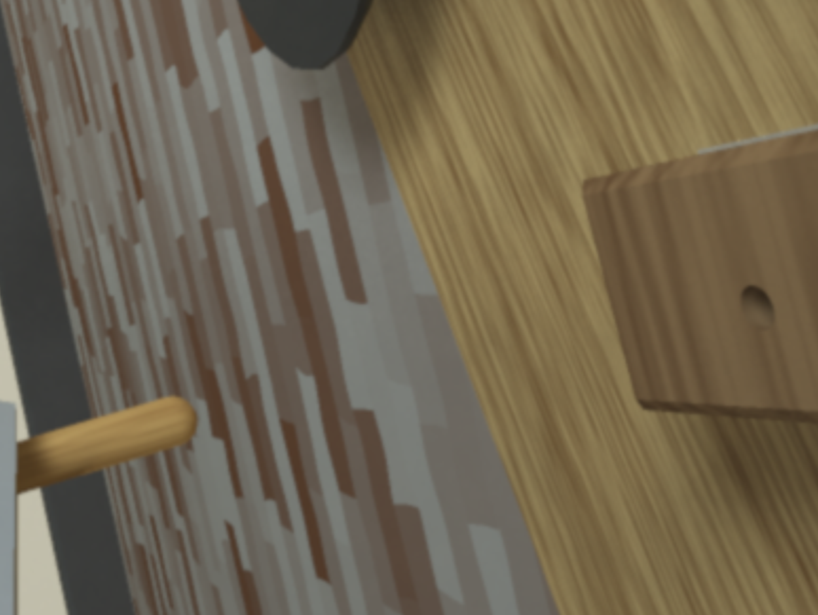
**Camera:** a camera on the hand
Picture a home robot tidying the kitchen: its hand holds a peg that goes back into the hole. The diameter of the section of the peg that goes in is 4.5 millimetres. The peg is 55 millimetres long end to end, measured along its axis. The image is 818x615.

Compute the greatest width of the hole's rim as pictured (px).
48 px
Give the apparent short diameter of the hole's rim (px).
30 px
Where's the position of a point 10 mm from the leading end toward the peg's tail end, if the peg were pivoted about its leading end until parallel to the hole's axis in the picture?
[92, 439]
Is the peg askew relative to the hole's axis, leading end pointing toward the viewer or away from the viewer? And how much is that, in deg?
toward, 3 degrees
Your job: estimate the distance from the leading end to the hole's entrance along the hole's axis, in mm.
60.8 mm
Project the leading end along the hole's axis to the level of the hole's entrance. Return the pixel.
[763, 276]
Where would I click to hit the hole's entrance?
[757, 307]
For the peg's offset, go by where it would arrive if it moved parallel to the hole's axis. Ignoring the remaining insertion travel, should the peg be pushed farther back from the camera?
Yes.
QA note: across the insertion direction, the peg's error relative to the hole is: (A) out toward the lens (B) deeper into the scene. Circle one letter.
A
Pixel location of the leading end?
[195, 414]
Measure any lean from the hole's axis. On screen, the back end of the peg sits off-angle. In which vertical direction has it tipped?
Down
